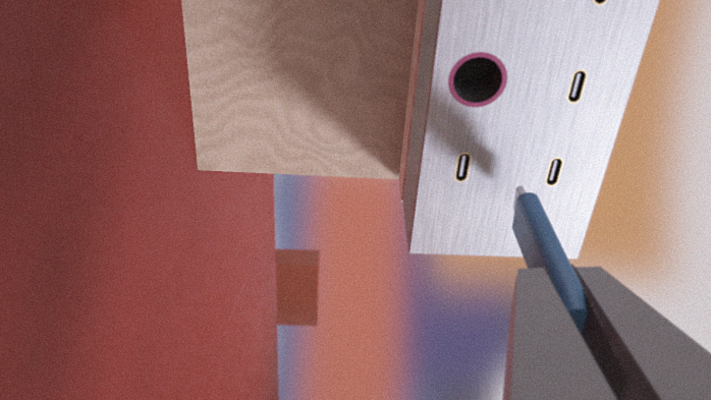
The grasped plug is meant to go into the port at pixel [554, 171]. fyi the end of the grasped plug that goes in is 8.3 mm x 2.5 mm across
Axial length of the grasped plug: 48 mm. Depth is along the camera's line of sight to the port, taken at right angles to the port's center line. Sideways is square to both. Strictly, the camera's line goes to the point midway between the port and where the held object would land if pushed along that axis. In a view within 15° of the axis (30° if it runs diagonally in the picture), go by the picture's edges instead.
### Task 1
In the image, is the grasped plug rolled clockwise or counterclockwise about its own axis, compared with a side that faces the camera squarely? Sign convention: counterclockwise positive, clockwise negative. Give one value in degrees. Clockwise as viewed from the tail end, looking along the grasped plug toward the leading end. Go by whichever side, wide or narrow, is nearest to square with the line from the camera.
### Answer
-26
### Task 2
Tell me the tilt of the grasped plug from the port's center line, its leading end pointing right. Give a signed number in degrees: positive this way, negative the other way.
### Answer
-1
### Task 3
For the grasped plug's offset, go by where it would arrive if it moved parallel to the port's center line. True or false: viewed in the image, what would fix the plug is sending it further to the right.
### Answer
True
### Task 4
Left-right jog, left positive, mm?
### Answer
-12.0 mm
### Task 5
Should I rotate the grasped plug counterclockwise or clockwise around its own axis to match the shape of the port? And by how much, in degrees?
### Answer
clockwise, 3 degrees
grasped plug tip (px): [518, 197]
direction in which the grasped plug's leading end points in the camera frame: [-0.08, -0.51, 0.85]
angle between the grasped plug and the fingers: 0 degrees
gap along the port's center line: 6.1 mm
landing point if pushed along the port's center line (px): [513, 185]
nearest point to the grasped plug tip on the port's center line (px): [560, 183]
